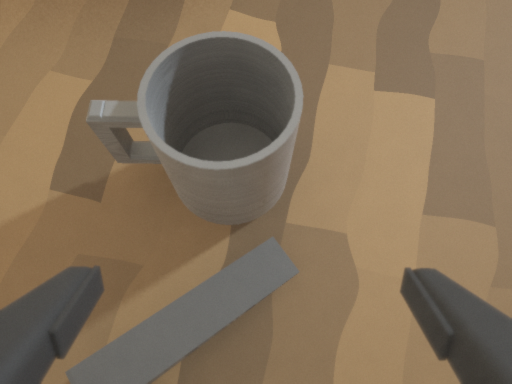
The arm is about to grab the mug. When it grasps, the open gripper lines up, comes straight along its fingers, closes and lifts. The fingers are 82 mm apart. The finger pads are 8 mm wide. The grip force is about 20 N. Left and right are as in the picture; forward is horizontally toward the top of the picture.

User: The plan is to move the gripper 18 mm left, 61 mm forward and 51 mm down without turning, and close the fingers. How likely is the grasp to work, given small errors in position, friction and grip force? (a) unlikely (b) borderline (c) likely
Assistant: b

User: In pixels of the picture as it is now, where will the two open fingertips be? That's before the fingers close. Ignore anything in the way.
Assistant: (126, 161) and (302, 162)
